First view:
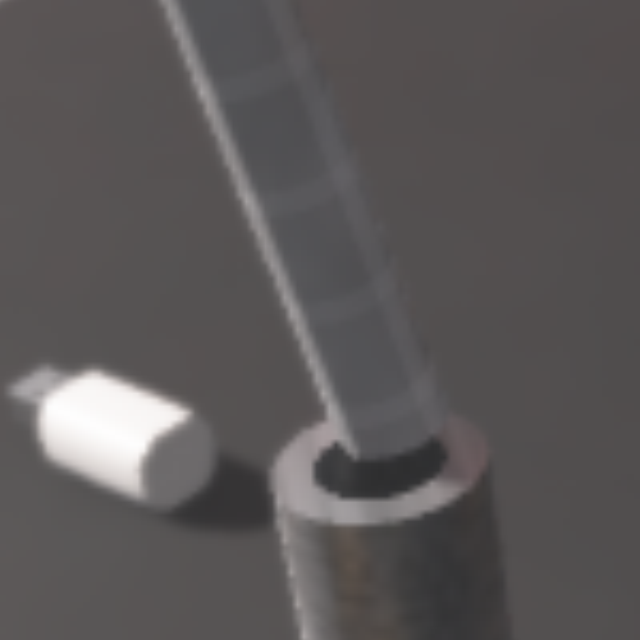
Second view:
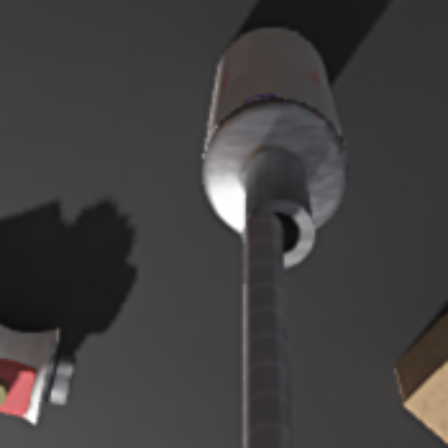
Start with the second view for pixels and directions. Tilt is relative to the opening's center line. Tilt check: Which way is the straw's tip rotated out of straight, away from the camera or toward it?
The tip is rotated 10.3° toward the camera.
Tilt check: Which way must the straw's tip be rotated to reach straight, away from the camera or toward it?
The tip must be rotated 10.3° away from the camera.
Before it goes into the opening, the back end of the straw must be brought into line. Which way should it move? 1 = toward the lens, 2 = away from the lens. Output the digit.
1
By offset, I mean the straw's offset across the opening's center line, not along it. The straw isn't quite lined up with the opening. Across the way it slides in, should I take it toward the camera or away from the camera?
away
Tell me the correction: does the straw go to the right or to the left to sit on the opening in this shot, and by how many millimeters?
To the right, 2.3 millimeters
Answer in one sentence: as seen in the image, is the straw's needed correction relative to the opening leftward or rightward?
Its needed correction is rightward.
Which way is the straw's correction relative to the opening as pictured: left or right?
Right
